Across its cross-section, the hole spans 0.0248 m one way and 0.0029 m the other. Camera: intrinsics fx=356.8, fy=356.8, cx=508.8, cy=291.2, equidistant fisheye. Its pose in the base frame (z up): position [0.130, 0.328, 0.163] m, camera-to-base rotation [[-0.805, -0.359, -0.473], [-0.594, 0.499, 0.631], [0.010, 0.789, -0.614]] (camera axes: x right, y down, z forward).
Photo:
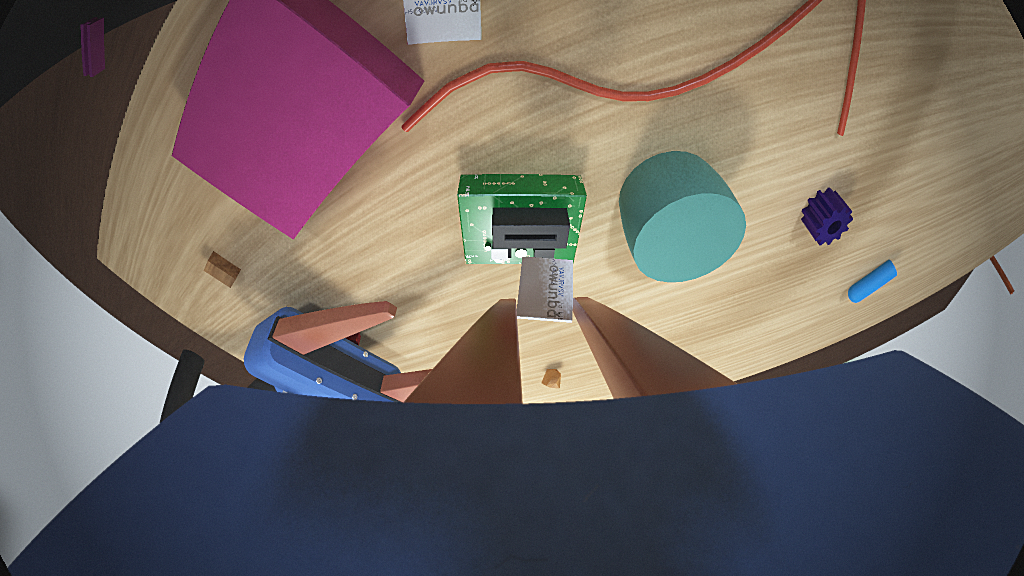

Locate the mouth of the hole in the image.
(530, 237)
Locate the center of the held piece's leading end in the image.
(547, 259)
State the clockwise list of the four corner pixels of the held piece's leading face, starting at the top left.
(522, 255), (573, 259), (572, 262), (522, 258)
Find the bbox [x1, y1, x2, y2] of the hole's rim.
[505, 235, 555, 239]
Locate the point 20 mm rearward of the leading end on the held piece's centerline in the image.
(545, 295)
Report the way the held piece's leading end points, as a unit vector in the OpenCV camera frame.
[0.10, -0.85, 0.52]
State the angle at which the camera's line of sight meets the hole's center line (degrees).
44
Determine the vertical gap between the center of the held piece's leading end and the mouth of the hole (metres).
0.0147
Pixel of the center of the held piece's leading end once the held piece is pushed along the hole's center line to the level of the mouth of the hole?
(545, 237)
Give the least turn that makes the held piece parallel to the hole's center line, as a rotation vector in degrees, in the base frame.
[9, -1, 0]
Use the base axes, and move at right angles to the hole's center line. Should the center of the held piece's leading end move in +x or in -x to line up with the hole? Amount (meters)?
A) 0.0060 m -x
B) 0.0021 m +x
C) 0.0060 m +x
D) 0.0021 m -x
C
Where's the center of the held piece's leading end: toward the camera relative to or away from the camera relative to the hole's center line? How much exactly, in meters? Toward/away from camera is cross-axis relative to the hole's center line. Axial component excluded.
0.0011 m away
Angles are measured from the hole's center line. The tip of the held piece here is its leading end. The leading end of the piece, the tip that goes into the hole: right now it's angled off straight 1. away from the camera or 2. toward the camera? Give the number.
2
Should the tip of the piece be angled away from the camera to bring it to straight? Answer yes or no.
yes
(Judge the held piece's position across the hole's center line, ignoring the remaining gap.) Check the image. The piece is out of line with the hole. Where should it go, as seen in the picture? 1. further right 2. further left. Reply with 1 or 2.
2
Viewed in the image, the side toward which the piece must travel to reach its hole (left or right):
Left
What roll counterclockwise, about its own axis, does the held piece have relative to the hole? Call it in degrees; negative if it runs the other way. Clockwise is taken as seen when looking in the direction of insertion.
1
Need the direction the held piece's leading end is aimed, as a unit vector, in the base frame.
[-0.03, -0.16, -0.99]
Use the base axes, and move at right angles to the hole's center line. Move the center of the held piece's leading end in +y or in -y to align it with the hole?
+y
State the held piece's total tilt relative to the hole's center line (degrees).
9
